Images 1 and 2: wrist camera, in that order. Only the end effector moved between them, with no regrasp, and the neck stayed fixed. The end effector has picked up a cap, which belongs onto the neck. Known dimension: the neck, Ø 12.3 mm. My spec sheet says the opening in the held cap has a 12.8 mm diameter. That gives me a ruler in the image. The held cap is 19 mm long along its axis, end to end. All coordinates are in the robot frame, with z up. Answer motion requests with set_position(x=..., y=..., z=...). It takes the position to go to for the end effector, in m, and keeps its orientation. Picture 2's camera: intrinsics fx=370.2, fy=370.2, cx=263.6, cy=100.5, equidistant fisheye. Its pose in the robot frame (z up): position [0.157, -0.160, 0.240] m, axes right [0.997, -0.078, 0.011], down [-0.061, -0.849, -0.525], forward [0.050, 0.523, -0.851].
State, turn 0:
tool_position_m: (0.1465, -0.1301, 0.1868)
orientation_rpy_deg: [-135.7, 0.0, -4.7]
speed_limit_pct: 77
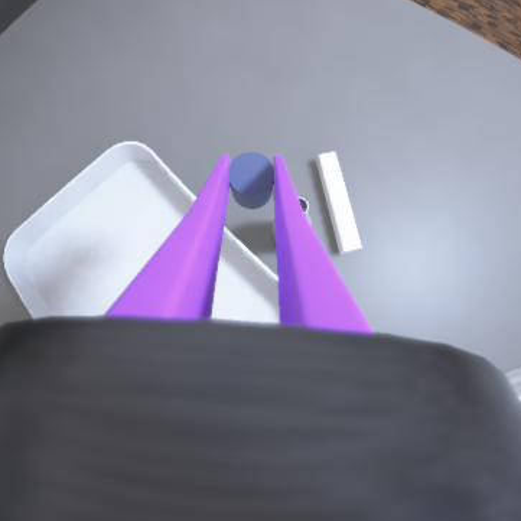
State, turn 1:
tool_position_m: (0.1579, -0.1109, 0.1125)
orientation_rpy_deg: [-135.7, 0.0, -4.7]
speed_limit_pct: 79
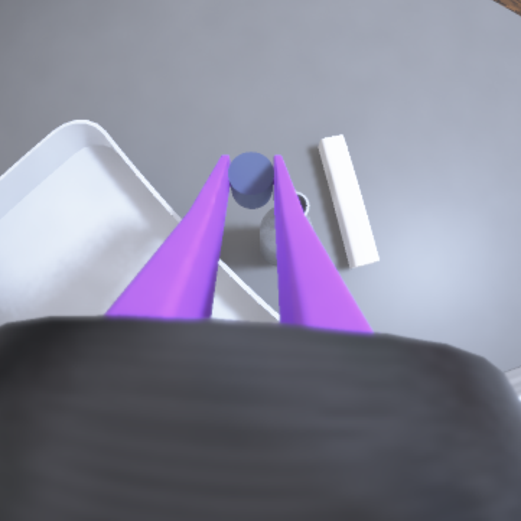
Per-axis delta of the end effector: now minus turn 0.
(0.0114, 0.0192, -0.0743)
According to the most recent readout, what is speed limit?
79%
